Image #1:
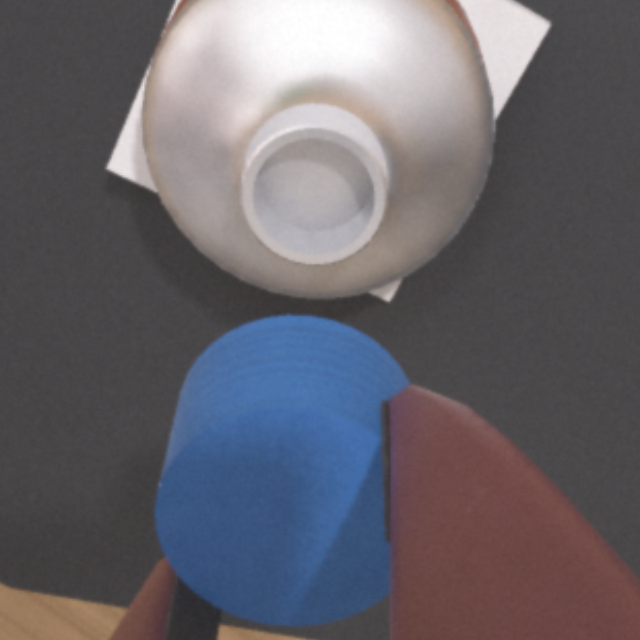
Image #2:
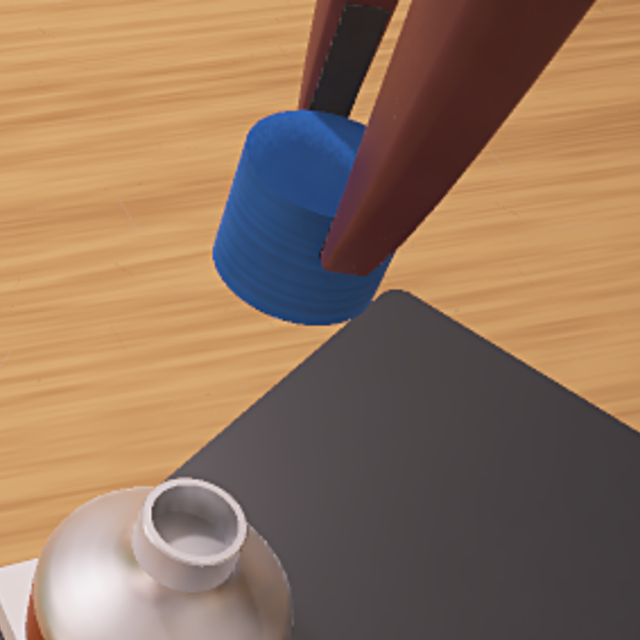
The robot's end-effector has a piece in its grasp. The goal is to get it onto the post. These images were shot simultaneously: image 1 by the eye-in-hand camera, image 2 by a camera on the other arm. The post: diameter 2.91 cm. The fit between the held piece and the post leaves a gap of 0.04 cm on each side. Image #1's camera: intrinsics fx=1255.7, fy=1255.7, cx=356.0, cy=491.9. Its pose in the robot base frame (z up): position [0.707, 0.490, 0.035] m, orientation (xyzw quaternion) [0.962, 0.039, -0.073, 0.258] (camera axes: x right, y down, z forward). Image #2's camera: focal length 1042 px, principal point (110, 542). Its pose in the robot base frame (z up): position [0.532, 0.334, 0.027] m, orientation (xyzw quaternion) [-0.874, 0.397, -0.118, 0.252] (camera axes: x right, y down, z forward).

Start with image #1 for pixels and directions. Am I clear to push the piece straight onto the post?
Yes. It's lined up and straight, so push it straight on.
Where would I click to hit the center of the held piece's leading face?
(297, 422)
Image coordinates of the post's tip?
(313, 198)
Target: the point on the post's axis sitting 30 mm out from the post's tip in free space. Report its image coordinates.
(309, 262)
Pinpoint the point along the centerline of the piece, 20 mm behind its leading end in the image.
(291, 504)
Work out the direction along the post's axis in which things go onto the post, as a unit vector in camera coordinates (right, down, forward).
[0.00, -0.57, 0.82]
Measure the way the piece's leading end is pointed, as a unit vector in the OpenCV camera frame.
[0.00, -0.57, 0.82]
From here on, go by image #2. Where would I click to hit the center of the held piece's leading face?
(293, 269)
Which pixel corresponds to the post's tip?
(195, 519)
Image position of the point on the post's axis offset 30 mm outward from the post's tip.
(224, 444)
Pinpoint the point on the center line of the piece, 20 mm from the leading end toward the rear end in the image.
(327, 183)
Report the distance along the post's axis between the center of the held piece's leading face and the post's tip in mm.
83.3 mm
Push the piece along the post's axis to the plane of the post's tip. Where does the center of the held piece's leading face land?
(195, 519)
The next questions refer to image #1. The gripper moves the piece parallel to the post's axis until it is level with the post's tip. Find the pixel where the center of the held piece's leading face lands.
(314, 199)
